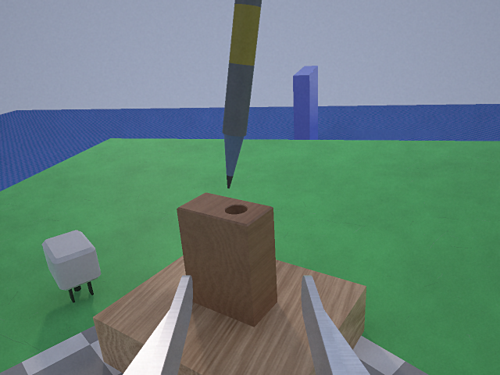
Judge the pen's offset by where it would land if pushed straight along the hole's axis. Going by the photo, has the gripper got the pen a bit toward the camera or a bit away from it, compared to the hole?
A bit toward the camera, 20 mm.
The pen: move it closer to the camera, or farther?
Farther
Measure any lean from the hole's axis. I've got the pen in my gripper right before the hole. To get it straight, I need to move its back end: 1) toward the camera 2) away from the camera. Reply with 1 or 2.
1
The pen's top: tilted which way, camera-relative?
Away from the camera.
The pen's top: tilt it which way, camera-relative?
Toward the camera.
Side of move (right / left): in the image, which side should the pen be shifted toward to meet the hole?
Right
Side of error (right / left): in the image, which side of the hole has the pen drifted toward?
Left
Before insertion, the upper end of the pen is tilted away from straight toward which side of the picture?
Right
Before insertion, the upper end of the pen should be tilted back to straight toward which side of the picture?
Left
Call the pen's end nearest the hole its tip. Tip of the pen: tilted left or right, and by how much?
Left by 10°
